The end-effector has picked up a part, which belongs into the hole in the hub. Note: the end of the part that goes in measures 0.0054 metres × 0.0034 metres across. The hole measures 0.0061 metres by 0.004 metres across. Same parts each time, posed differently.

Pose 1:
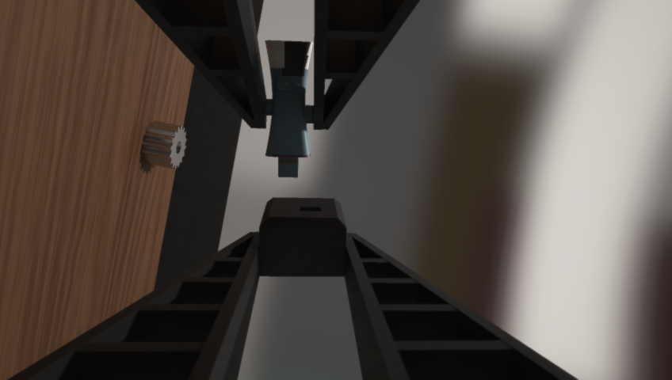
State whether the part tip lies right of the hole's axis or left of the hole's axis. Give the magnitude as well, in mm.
6.2 mm left
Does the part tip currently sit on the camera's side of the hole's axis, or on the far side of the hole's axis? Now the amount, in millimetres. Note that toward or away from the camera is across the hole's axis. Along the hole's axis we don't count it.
0.1 mm to the camera's side
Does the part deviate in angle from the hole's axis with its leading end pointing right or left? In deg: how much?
0°
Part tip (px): [288, 176]
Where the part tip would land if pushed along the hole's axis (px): [288, 208]
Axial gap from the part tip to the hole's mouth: 9.4 mm

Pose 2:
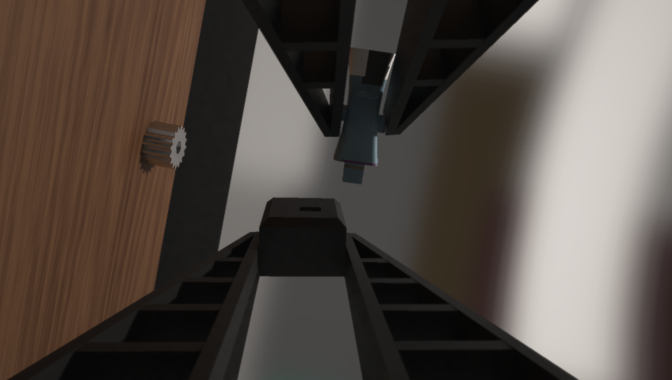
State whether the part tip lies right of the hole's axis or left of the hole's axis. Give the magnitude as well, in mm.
11.3 mm right
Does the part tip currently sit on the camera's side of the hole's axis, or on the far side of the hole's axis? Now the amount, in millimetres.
0.6 mm to the far side
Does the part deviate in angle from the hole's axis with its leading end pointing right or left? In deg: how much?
6° left
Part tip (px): [351, 181]
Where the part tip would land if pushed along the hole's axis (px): [350, 209]
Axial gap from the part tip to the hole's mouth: 8.1 mm

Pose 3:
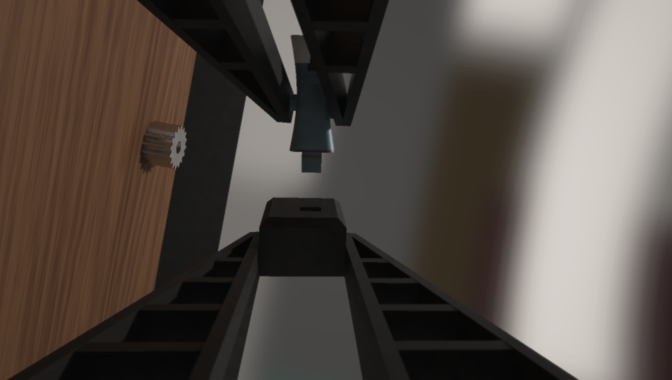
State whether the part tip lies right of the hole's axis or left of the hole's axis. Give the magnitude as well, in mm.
0.0 mm
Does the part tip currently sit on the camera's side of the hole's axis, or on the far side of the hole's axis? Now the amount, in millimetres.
0.2 mm to the camera's side
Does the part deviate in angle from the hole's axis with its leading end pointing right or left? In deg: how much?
0°
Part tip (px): [311, 171]
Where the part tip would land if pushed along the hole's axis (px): [310, 209]
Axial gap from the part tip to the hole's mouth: 10.9 mm

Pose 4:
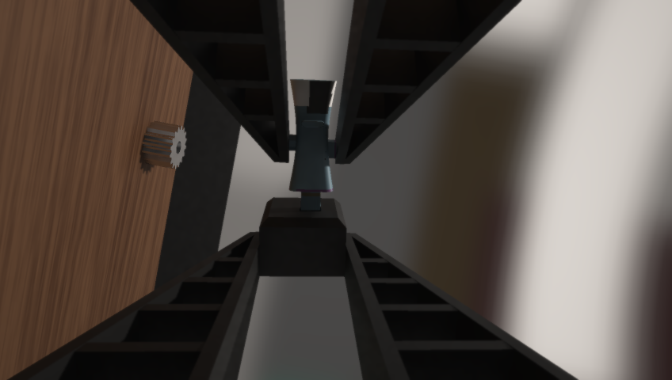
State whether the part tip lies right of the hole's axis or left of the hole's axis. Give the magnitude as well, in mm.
0.0 mm
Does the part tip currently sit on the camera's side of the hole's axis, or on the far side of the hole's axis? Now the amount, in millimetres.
0.0 mm
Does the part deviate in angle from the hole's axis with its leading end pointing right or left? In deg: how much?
0°
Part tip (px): [310, 208]
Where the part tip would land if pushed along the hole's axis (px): [310, 209]
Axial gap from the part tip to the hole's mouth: 0.2 mm

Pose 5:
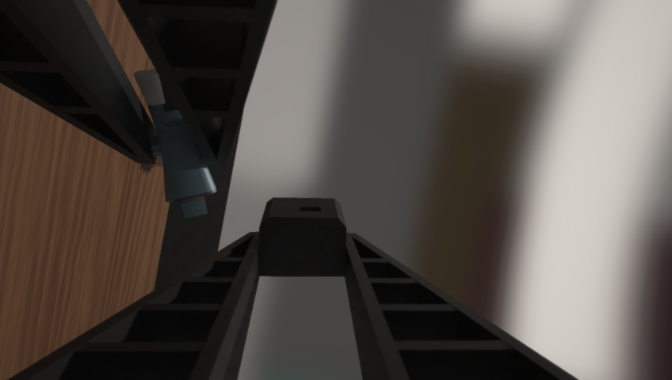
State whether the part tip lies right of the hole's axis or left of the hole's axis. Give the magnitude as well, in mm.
30.0 mm left
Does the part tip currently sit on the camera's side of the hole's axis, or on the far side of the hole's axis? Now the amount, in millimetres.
9.6 mm to the camera's side
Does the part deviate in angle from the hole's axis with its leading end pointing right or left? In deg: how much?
9° right
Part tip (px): [195, 213]
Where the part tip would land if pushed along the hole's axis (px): [195, 221]
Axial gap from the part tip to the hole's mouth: 2.1 mm

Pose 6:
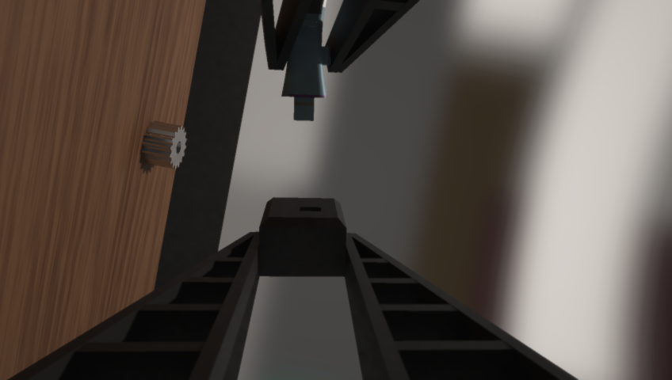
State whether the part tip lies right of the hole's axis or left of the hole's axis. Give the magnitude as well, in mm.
2.3 mm left
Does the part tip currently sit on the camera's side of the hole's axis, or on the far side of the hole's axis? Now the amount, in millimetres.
1.5 mm to the far side
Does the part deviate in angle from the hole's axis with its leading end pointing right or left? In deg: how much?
0°
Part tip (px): [303, 120]
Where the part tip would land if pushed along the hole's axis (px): [302, 207]
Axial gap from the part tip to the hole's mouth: 24.6 mm

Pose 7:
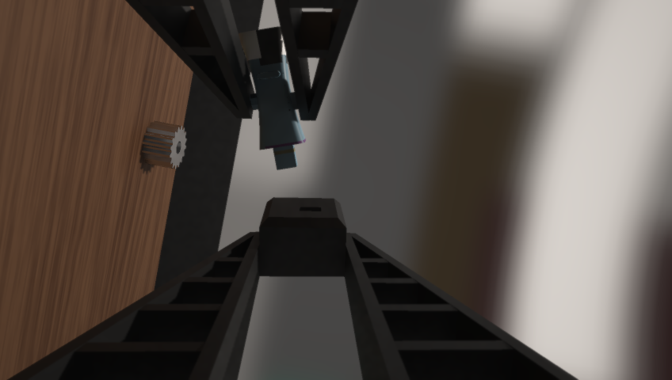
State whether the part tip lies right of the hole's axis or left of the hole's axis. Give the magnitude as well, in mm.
6.5 mm left
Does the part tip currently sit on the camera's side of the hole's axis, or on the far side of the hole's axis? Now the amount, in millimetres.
2.3 mm to the camera's side
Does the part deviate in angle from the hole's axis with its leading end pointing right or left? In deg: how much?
11° right
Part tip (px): [287, 167]
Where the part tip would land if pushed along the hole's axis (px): [287, 211]
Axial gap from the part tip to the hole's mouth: 12.2 mm

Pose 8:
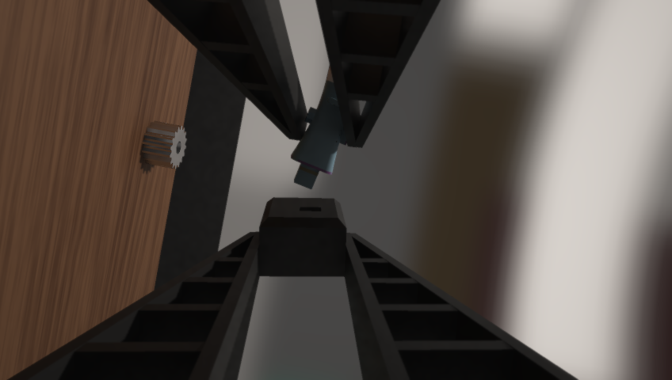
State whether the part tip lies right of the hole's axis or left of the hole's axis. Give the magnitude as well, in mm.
2.3 mm left
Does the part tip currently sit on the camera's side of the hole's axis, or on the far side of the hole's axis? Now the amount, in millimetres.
0.2 mm to the far side
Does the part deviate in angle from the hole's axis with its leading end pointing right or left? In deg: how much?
21° left
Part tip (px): [302, 184]
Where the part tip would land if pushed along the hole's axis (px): [302, 208]
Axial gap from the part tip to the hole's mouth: 6.9 mm
